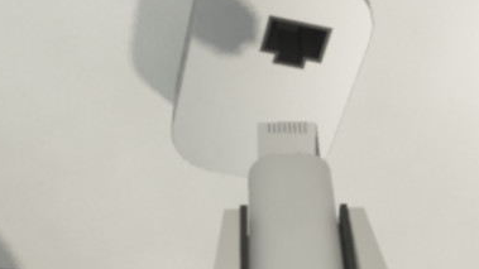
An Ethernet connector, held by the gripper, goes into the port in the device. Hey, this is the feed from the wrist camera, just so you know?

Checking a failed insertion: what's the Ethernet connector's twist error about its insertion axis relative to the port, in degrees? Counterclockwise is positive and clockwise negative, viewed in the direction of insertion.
14°

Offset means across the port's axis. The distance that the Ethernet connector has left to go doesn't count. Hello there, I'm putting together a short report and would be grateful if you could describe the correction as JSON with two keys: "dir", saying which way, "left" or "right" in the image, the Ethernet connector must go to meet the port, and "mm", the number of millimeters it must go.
{"dir": "right", "mm": 4}

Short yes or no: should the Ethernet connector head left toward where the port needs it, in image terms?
No

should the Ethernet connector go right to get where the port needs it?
yes

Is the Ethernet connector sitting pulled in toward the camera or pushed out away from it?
Pushed out away from the camera, 10 mm.

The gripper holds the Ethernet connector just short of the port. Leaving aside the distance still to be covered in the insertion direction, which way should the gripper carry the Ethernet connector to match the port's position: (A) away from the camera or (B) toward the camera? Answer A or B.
B

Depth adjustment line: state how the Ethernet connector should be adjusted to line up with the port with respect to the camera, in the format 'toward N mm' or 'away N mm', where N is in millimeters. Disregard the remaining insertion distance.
toward 10 mm
